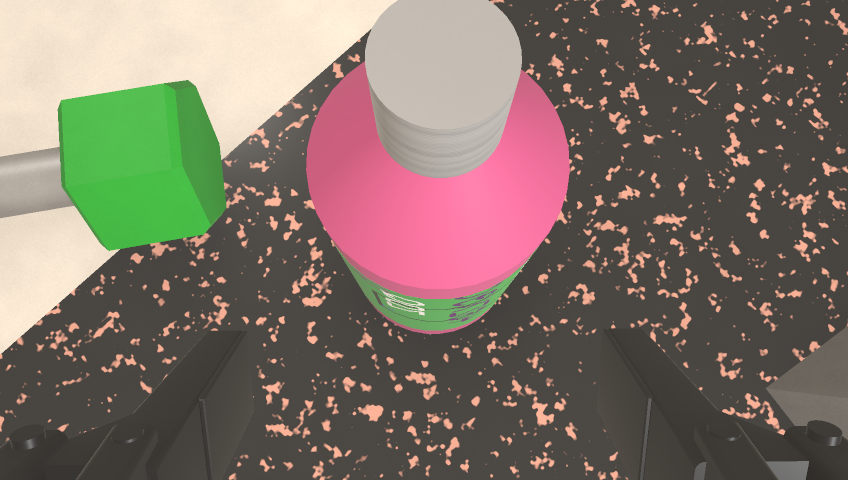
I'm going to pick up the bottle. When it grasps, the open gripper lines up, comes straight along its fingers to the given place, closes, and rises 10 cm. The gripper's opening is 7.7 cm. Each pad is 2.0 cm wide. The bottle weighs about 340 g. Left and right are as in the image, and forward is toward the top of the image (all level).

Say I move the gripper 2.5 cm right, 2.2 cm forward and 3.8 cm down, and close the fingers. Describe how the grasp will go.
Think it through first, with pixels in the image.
Open fingertips: (376, 297) and (645, 296)
Their height above the table: 9.2 cm
Way in: a finger hits the bottle at (372, 278).
Answer: A finger hits the bottle on the way in.

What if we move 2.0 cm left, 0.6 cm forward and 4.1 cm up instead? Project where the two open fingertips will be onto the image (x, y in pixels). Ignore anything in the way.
(62, 321) and (542, 319)

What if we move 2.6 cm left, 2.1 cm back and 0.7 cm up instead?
(107, 473) and (485, 471)

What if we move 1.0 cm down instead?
(261, 372) and (588, 370)
